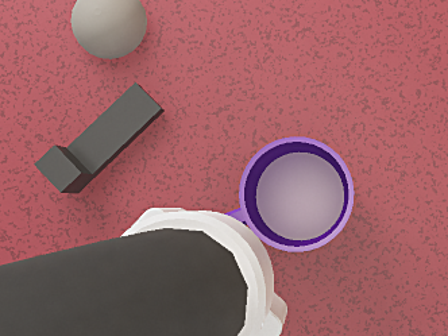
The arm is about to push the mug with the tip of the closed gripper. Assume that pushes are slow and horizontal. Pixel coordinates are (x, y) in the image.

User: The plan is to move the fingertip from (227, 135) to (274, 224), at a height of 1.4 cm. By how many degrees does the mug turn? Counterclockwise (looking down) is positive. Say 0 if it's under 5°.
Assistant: 29
